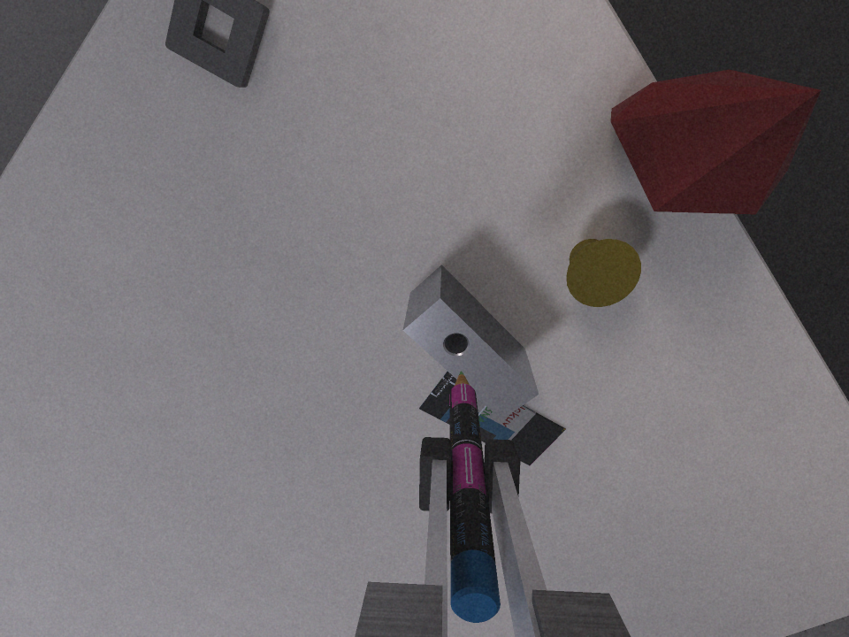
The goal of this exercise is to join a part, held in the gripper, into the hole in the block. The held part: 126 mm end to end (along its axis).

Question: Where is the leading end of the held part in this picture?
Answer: (461, 372)
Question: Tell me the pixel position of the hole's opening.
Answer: (456, 344)
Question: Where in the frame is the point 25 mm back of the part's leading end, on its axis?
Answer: (462, 397)
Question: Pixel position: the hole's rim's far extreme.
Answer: (456, 354)
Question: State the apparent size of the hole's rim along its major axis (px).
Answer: 23
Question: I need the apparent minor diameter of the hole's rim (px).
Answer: 20
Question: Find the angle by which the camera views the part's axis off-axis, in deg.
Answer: 27.5
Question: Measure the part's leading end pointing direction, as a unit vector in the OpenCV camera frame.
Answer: [0.05, -0.35, 0.94]
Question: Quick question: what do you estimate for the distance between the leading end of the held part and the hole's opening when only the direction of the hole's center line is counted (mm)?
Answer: 36.9
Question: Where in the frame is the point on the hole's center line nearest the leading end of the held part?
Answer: (457, 380)
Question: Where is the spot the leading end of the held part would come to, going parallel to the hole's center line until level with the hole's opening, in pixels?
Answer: (459, 337)
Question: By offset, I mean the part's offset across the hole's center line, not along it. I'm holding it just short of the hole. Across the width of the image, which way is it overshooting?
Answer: To the right.
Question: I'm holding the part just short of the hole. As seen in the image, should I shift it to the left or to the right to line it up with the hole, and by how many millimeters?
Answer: To the left, 2.2 mm
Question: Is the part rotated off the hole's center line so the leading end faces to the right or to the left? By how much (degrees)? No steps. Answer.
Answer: 0.4 degrees left
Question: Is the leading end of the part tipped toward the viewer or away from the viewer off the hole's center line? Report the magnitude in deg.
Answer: 6.2 degrees away
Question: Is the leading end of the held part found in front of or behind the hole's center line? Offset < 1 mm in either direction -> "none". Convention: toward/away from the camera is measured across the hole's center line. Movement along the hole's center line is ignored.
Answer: in front
